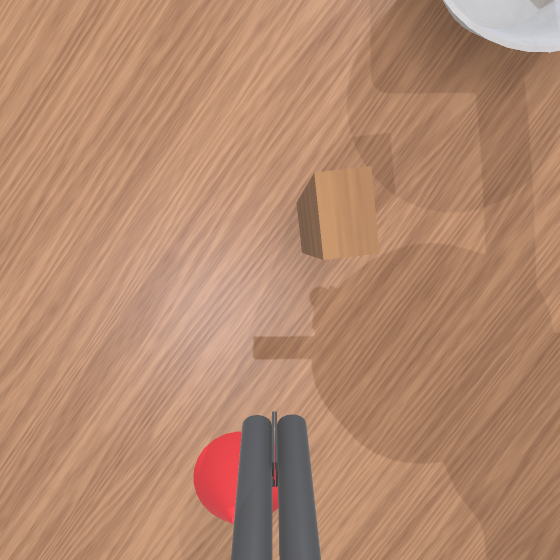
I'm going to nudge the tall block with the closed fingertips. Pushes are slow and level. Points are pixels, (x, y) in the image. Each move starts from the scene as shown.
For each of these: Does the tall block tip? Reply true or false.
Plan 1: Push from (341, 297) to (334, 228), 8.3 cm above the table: true
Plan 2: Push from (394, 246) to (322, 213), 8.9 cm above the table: true
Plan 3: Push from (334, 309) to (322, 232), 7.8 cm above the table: true
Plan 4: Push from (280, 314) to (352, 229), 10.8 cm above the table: true
